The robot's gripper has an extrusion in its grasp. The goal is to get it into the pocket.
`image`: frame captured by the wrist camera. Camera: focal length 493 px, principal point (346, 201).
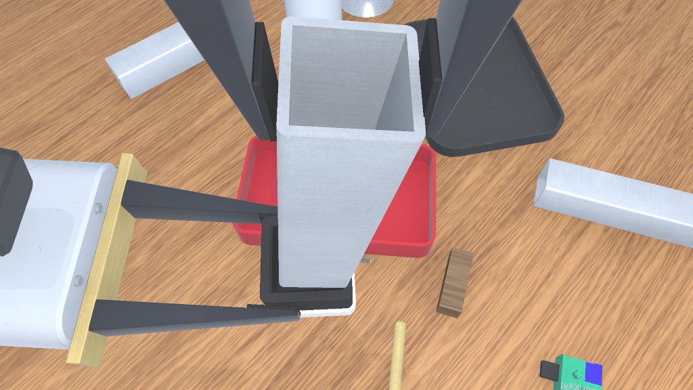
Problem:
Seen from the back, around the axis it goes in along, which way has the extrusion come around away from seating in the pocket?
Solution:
Clockwise
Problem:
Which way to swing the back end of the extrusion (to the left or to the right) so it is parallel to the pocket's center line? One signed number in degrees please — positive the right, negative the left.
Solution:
-7.3
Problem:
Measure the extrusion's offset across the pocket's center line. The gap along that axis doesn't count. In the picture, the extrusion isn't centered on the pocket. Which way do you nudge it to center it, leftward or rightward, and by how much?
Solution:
Leftward, 4 mm
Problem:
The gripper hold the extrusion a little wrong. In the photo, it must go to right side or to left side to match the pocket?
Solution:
Left side
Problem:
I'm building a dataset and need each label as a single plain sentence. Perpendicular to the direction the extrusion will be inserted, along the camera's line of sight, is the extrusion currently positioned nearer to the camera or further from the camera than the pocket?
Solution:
It is positioned nearer to the camera.
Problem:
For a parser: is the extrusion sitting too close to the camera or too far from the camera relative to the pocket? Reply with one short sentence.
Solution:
It is too close to the camera.
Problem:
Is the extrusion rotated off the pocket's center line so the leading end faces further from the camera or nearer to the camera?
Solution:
Further
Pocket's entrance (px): (305, 255)
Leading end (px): (314, 254)
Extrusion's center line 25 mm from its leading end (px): (318, 235)
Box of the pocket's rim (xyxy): [271, 222, 340, 290]
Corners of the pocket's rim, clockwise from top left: (272, 225), (338, 222), (340, 287), (271, 290)
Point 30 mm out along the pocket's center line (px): (298, 232)
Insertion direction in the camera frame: [0.01, 0.40, 0.92]
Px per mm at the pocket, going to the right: 2.2
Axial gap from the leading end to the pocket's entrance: 2 mm
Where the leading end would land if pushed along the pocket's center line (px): (314, 255)
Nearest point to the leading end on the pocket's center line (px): (305, 254)
